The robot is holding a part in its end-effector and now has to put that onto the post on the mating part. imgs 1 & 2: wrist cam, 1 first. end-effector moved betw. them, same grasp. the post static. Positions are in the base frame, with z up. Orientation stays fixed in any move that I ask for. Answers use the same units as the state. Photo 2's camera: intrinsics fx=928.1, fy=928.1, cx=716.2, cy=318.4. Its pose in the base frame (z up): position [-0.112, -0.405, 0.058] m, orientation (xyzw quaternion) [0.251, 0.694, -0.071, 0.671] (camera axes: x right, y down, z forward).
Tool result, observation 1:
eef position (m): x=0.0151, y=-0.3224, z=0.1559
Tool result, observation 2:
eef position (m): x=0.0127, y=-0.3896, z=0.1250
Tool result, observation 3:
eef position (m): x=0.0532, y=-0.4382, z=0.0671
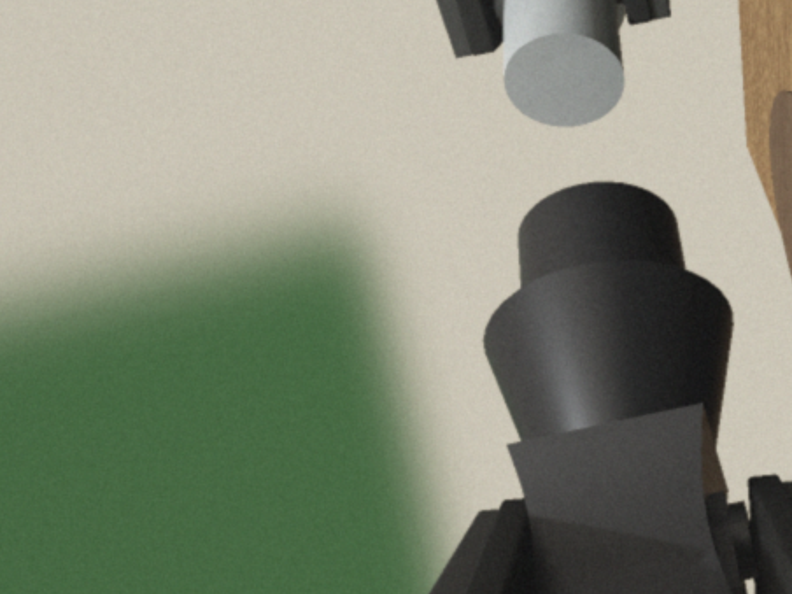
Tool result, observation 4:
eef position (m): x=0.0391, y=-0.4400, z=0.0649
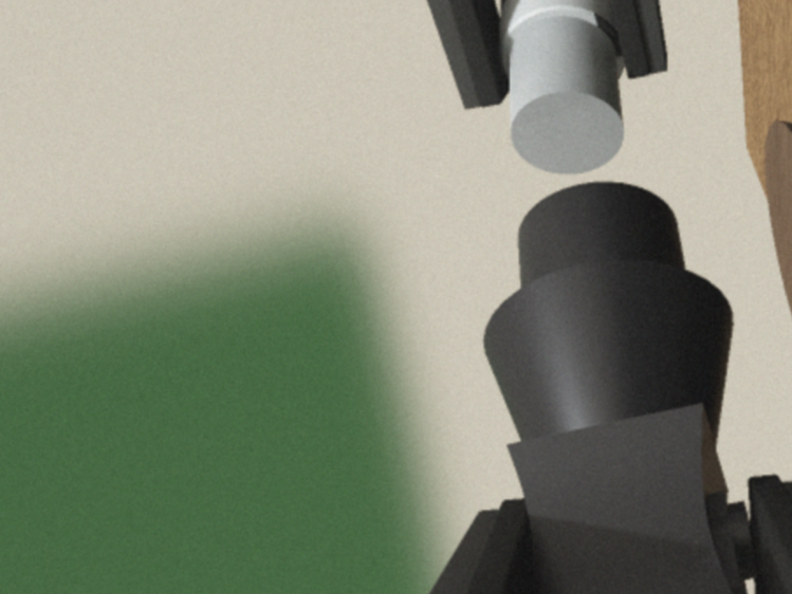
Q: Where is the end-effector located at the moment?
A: x=0.0391, y=-0.4400, z=0.0649

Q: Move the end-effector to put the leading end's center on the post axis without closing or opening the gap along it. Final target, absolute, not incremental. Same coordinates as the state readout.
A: x=0.0378, y=-0.4408, z=0.0697
